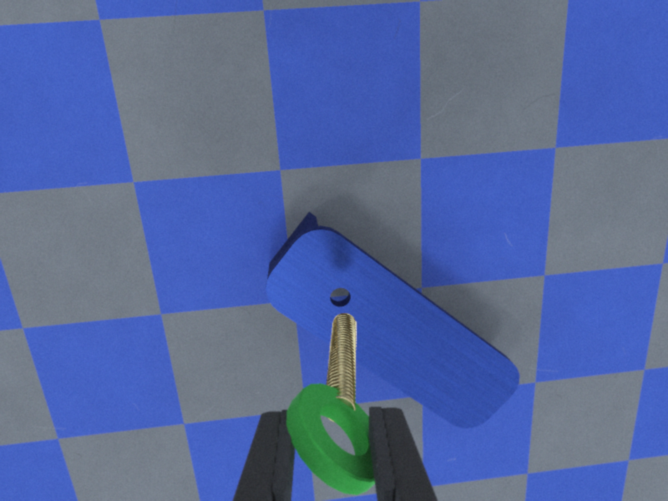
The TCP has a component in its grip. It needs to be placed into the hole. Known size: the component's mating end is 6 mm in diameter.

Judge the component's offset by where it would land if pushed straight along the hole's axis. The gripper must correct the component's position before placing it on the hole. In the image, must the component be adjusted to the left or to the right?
To the right

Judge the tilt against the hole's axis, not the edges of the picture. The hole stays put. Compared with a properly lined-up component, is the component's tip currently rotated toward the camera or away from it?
The tip is rotated 2.0° away from the camera.

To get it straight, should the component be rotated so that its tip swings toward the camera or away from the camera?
Toward the camera

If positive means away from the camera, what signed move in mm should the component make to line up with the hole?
+3.3 mm

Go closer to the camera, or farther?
Farther.

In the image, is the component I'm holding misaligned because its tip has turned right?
Yes

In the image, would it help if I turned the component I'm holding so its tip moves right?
No
